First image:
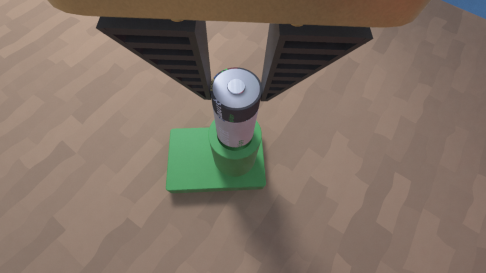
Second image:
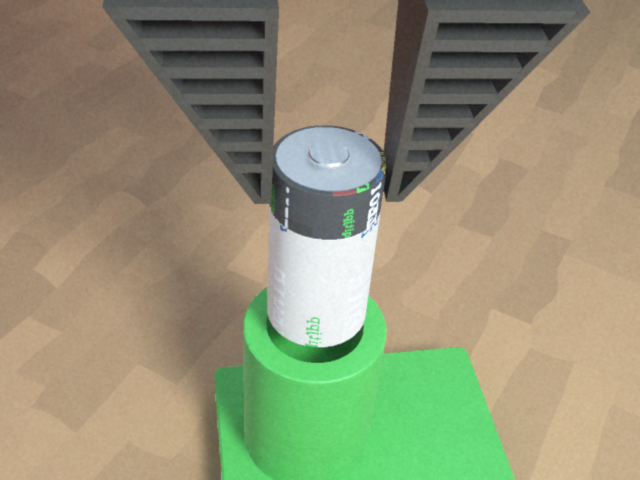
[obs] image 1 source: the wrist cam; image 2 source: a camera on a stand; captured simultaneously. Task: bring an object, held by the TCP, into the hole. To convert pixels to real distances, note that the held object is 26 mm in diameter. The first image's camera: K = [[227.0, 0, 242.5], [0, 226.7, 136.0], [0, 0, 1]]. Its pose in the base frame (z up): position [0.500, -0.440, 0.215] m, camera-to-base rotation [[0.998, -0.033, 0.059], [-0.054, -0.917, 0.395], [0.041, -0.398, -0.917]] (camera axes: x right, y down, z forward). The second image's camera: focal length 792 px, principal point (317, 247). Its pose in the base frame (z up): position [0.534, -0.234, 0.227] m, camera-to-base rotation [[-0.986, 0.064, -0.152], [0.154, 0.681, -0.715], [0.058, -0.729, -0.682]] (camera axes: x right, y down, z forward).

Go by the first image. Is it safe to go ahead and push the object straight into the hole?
Yes. It's lined up and straight, so slide it straight in.
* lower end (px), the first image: (235, 130)
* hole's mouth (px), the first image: (235, 133)
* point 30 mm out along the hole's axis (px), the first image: (235, 113)
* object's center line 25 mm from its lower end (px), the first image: (235, 112)
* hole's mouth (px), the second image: (315, 324)
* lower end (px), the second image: (316, 309)
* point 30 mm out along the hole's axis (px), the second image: (321, 243)
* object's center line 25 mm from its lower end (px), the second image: (322, 240)
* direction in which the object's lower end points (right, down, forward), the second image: [-0.06, 0.73, 0.68]
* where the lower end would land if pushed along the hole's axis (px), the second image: (315, 324)
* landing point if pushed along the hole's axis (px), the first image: (235, 133)
